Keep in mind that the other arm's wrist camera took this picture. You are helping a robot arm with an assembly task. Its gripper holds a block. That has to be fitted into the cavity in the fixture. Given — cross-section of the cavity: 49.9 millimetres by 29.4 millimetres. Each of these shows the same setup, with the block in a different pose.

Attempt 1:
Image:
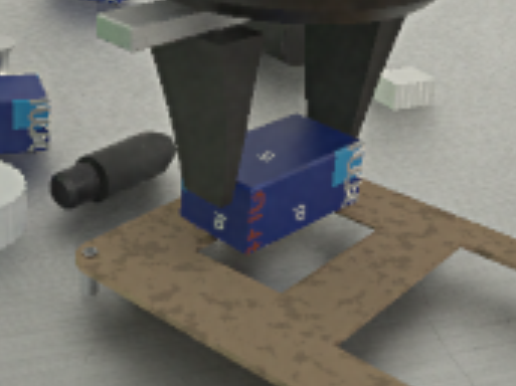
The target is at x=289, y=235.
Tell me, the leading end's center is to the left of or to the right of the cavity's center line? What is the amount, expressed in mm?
6.4 mm left

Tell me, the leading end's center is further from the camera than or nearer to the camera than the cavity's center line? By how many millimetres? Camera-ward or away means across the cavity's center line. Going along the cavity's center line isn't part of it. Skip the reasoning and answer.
3.6 mm further

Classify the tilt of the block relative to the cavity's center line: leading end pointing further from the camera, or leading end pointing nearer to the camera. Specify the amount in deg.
1° further

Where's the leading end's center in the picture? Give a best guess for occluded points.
x=270, y=210

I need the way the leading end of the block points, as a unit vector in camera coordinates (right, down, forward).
[-0.03, 0.90, 0.43]

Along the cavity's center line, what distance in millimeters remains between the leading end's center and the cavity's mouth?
5.4 mm

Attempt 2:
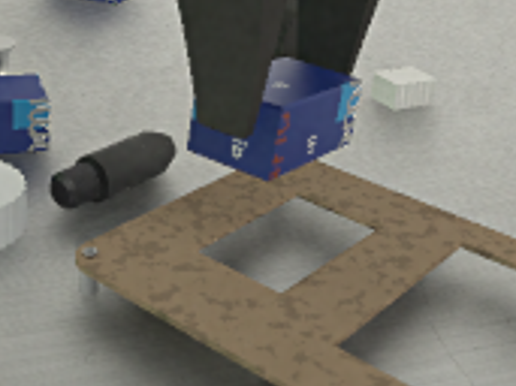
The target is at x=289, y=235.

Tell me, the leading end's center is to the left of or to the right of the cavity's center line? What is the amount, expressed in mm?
8.2 mm left

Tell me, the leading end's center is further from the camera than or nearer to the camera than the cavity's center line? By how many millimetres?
5.6 mm further

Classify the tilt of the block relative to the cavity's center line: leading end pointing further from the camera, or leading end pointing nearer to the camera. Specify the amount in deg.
5° nearer

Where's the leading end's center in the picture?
x=271, y=148

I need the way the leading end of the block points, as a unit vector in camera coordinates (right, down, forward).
[-0.13, 0.93, 0.34]

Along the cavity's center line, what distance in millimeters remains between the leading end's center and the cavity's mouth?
24.3 mm

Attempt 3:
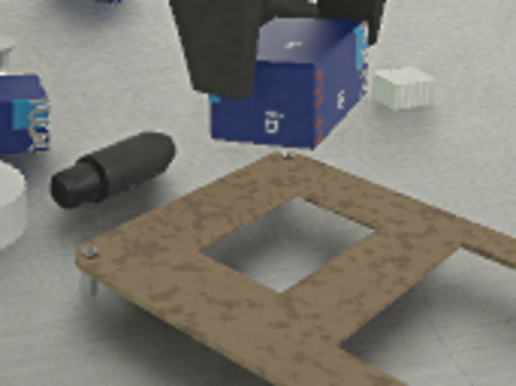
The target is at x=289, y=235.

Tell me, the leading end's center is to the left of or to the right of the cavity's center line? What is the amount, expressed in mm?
2.9 mm left

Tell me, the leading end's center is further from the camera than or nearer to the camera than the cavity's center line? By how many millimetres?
12.2 mm nearer

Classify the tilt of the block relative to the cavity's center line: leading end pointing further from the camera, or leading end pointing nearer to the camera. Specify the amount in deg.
4° nearer

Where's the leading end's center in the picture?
x=293, y=116

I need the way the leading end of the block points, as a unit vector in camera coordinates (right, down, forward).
[0.06, 0.94, 0.33]

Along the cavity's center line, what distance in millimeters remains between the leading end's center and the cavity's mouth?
42.1 mm

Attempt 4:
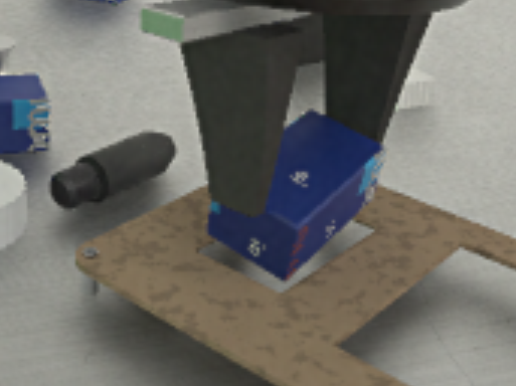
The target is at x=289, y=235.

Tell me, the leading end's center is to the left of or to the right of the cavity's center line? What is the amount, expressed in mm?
0.1 mm left

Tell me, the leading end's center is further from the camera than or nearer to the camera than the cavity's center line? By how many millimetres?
0.2 mm further

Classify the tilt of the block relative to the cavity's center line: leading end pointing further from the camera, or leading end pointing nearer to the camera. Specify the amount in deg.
13° further

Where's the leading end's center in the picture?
x=291, y=217

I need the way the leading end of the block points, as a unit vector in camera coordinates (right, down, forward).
[-0.10, 0.78, 0.62]

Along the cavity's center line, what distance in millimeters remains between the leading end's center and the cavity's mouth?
5.9 mm

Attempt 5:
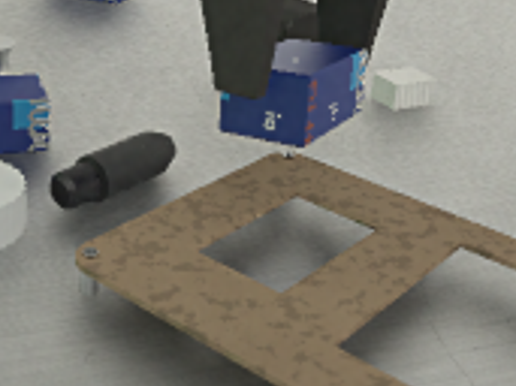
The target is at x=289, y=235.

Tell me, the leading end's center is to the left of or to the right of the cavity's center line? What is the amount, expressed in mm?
3.1 mm left

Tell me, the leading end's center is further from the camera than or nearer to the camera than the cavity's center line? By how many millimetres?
24.7 mm further

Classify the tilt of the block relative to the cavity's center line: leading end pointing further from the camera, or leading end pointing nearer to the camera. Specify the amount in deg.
7° nearer

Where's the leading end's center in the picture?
x=293, y=122

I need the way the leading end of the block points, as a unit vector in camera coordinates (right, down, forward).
[-0.04, 0.95, 0.30]

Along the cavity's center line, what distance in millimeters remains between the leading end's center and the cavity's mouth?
25.1 mm

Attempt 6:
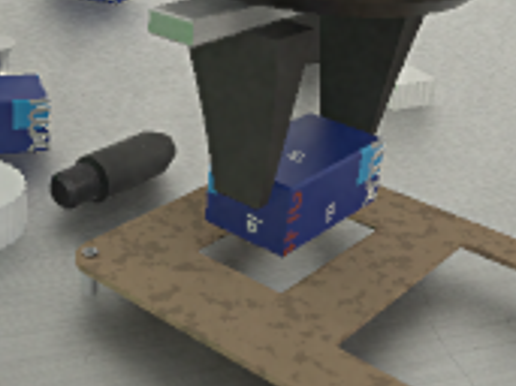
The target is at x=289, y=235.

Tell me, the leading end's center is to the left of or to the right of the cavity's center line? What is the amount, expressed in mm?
0.0 mm

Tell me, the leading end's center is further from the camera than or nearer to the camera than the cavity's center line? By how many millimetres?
0.0 mm

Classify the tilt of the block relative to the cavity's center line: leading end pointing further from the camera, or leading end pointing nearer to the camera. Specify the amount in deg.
0°

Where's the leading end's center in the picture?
x=292, y=212

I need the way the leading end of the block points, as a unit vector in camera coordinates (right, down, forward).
[-0.06, 0.91, 0.41]

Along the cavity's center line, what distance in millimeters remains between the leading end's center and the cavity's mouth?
7.9 mm
